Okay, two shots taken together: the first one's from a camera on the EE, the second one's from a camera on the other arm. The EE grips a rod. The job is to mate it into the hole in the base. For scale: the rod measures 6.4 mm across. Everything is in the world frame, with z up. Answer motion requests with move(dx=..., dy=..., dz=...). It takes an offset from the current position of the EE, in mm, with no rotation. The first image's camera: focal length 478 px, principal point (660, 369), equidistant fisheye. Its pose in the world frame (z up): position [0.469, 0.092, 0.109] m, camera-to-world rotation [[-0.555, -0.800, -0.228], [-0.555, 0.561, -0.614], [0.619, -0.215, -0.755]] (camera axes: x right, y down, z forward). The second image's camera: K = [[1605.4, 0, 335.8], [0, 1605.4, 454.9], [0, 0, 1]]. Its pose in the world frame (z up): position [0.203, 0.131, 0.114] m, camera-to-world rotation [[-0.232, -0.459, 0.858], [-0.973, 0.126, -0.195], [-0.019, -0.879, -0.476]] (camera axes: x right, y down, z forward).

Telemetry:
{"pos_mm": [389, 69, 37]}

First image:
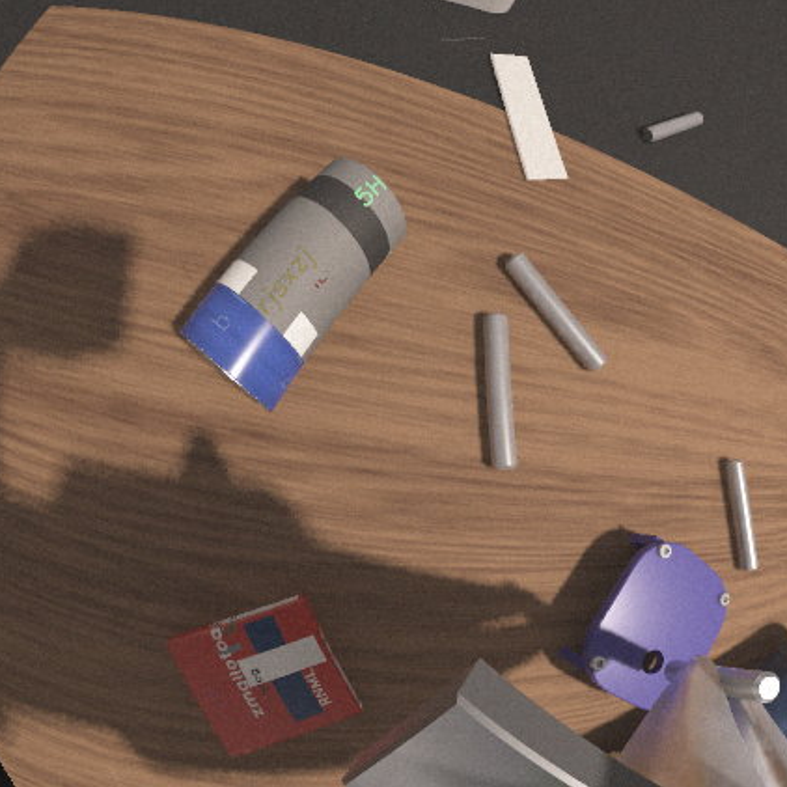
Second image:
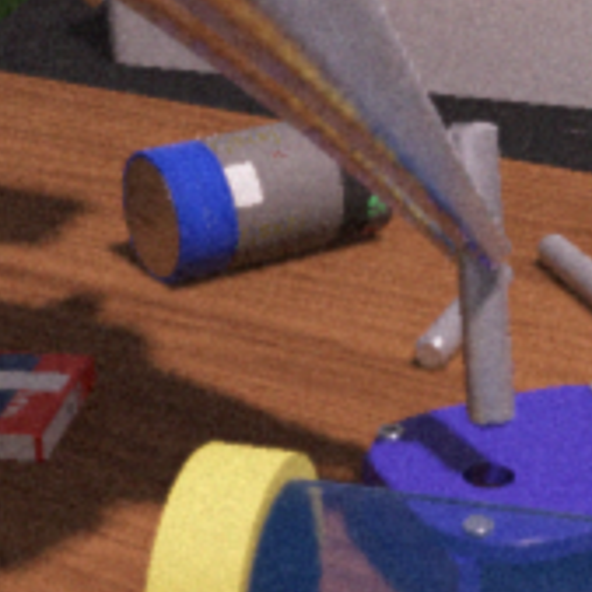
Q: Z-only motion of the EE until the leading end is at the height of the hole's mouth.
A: move(dx=0, dy=0, dz=-8)
